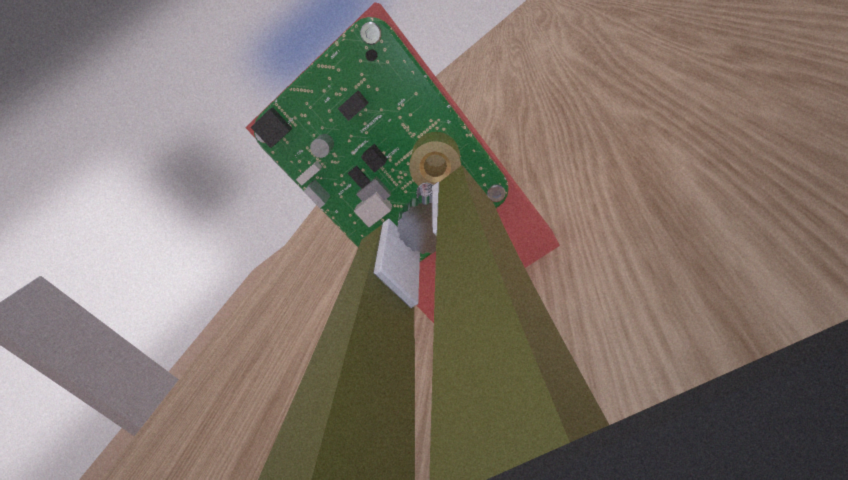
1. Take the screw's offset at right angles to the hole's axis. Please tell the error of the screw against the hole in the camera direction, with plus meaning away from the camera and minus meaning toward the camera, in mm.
+3.7 mm
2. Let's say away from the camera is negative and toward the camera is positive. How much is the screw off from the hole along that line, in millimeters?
-3.7 mm
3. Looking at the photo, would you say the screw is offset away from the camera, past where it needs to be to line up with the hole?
Yes
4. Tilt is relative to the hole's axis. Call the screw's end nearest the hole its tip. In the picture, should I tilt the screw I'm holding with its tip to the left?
No
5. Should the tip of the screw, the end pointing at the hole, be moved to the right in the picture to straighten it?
Yes
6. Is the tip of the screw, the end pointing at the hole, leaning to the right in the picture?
No
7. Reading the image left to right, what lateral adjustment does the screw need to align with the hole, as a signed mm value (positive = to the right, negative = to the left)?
+1.9 mm
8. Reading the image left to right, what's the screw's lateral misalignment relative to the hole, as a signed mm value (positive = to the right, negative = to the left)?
-1.9 mm
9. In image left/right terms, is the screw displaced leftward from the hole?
Yes
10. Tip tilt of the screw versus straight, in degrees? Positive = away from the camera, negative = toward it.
-4.7°
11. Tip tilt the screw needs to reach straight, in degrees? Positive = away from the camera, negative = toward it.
+4.7°
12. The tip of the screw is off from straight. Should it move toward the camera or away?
away
